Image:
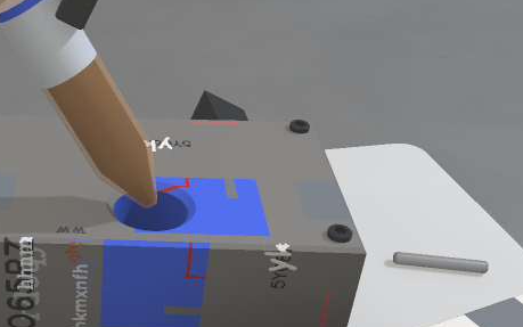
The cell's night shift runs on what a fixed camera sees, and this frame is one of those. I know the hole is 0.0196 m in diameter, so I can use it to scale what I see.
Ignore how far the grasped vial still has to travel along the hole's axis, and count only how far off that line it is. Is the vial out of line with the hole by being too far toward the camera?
Yes
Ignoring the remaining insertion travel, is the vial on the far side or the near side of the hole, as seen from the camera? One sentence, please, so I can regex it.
It is on the near side.
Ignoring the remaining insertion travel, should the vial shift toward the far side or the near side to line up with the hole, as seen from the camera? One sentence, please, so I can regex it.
It should shift toward the far side.
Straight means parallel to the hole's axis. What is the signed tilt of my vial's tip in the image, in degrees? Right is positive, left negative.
32°
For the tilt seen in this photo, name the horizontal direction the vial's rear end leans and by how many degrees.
Left, 32°
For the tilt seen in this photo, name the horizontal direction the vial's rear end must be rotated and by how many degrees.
Right, 32°
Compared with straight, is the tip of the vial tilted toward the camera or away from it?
The tip is tilted 4° toward the camera.
